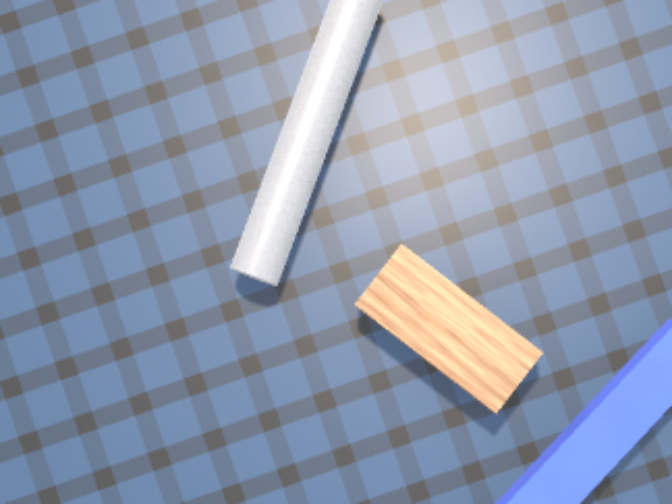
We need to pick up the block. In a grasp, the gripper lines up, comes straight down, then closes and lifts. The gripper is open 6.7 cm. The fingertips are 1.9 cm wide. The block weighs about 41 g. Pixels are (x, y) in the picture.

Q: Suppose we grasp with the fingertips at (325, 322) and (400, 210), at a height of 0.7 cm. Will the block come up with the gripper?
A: No.
